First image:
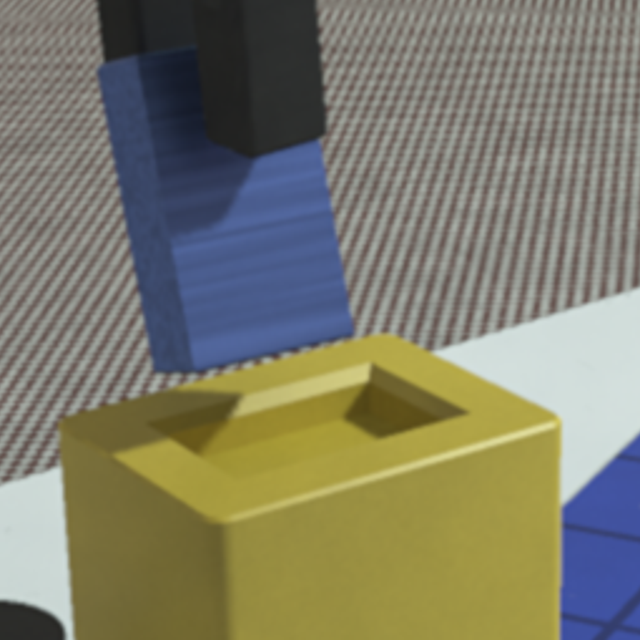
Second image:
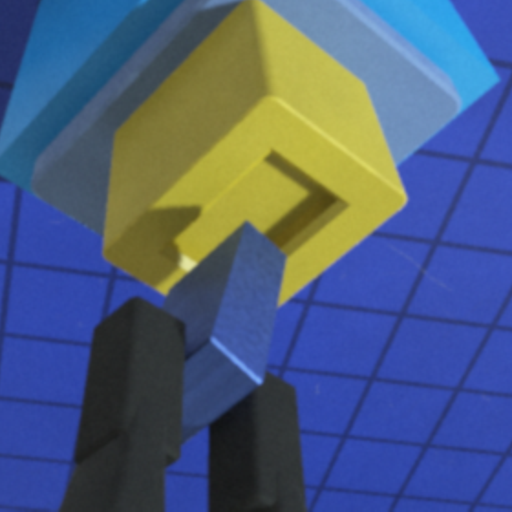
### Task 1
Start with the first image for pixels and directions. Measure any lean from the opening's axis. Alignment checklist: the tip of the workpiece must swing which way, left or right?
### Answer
left
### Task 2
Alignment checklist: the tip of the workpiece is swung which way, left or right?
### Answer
right
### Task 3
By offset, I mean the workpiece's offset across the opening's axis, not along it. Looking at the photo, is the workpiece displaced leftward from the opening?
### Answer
Yes
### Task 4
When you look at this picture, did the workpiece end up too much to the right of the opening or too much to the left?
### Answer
left
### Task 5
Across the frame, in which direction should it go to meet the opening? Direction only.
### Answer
right
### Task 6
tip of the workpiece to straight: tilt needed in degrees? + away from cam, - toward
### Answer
+16°
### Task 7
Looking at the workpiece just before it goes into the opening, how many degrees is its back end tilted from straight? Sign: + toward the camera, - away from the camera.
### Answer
-16°
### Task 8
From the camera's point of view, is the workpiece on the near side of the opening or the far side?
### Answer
The near side.
